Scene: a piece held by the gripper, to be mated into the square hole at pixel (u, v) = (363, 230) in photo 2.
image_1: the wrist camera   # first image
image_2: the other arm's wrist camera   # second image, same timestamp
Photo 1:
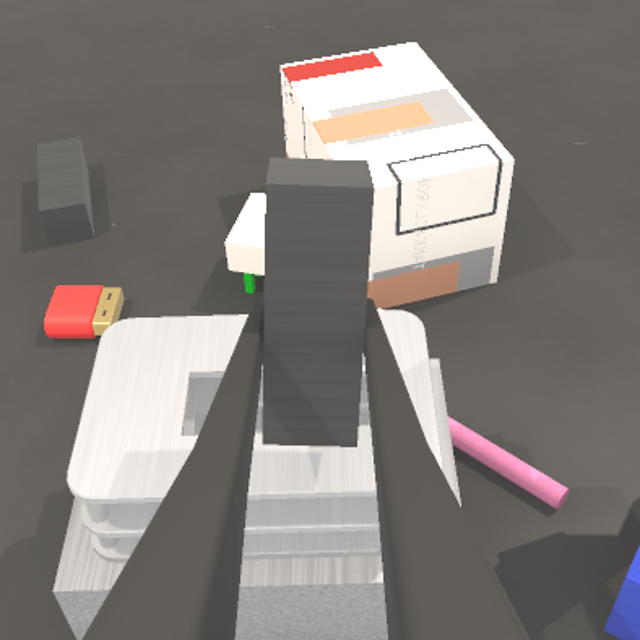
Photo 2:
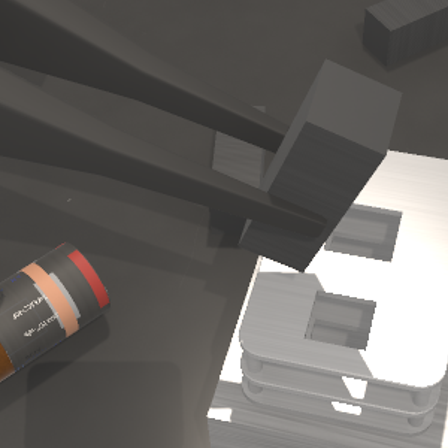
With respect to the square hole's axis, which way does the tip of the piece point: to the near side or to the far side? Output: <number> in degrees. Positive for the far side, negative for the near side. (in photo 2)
8
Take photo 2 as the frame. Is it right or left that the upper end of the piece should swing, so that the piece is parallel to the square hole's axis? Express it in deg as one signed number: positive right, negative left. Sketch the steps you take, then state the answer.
Tip at (279, 231)
50 mm back along its center line: (339, 133)
If it were straight, that would be at (280, 104)
The difference has a component of 61.1 px right
At about 3.83 px/mm, that's 61.1 / 3.83 = 16.0 mm
Its upper end leans asin(16.0 / 50) = 19° that way, so its tip points left
So: -19
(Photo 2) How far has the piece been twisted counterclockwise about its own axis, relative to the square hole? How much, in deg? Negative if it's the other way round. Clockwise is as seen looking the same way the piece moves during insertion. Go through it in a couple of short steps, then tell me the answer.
Across its tip, its midline runs from (247, 218) to (311, 245)
Matched to the square hole, that would run from (247, 218) to (311, 245)
So it's rolled about 0°
So: 0
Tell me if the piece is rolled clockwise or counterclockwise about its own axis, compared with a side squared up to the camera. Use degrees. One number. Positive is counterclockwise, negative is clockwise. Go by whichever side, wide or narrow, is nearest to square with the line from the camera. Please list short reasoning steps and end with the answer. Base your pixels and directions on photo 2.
Across its tip, its midline runs from (247, 218) to (311, 245)
Square to the camera, that would run from (249, 213) to (309, 250)
So it's rolled about 11° counterclockwise
So: 11
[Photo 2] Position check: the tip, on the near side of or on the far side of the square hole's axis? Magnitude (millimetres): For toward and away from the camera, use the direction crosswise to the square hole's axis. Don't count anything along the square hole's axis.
19.6 mm to the near side
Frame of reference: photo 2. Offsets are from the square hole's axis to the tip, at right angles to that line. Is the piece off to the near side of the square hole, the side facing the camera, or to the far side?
near
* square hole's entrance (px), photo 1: (226, 401)
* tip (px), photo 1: (309, 421)
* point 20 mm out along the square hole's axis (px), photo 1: (218, 351)
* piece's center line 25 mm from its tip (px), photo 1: (313, 326)
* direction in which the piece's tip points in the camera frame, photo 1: [-0.04, 0.91, 0.41]
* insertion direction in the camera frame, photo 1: [0.03, 0.72, 0.69]
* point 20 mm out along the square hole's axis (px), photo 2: (368, 188)
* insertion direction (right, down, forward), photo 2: [0.02, 0.54, 0.84]
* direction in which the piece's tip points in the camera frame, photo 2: [-0.29, 0.38, 0.88]
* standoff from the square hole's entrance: 19.4 mm
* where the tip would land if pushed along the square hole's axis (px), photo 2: (279, 271)
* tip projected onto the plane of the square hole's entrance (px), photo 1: (313, 469)
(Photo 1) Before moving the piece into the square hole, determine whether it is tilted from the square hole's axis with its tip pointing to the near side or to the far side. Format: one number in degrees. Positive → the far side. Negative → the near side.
-19
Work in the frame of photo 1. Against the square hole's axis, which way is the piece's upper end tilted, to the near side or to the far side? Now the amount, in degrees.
19° to the far side
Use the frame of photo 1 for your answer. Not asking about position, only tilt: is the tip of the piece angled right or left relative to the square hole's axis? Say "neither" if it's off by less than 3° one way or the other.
left
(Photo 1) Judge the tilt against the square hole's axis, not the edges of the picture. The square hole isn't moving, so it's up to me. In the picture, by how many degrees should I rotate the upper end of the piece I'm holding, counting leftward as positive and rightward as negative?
7°
